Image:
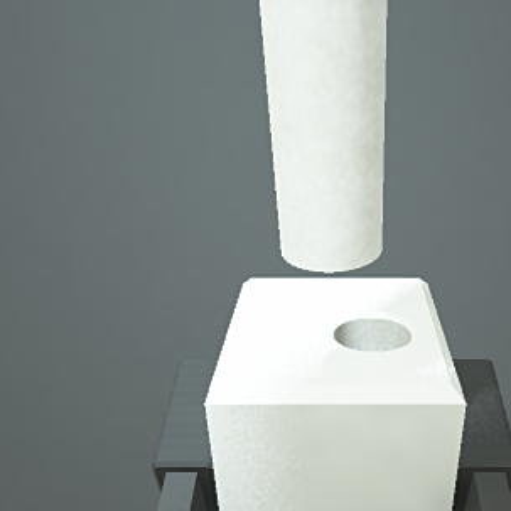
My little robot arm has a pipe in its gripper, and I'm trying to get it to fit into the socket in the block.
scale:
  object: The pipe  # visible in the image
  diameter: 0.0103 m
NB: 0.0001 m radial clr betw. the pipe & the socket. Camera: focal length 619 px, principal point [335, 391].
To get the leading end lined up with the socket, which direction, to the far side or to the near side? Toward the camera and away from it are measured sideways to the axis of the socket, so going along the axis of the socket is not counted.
Far side

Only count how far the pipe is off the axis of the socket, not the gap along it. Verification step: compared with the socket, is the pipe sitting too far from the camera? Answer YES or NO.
NO

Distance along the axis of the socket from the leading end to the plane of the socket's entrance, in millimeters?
15.9 mm

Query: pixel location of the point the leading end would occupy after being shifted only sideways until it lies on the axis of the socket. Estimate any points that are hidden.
[376, 212]

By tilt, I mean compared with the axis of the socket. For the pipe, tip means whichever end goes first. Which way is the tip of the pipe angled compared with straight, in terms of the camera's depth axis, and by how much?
Away from the camera, 6°

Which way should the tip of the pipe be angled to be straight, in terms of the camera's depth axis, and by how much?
Toward the camera, 6°

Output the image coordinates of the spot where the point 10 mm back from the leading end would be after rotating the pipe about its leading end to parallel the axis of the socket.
[331, 145]

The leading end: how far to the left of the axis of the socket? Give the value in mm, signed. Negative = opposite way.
4.9

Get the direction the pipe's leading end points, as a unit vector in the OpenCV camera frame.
[0.03, 0.79, 0.61]

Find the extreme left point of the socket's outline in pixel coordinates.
[332, 330]

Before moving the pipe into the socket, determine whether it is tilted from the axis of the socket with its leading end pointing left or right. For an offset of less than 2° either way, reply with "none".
none

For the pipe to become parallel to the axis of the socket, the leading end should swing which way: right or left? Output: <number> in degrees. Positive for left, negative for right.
1

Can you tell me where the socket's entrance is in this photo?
[372, 330]

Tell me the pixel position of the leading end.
[331, 248]
